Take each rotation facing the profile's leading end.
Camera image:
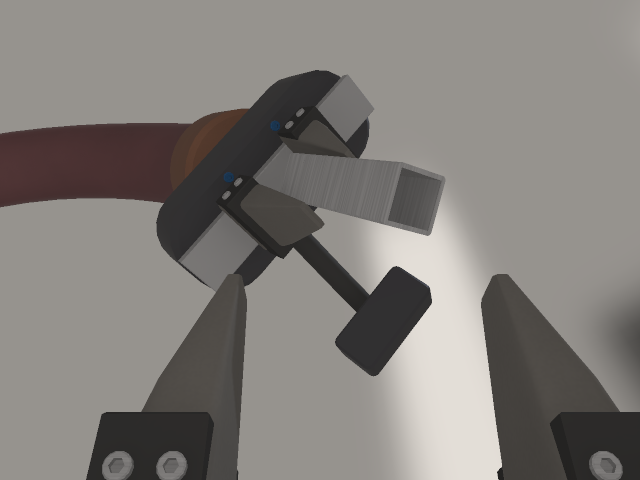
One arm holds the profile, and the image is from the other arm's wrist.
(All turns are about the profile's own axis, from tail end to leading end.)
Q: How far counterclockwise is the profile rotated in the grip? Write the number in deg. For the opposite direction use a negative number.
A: 29
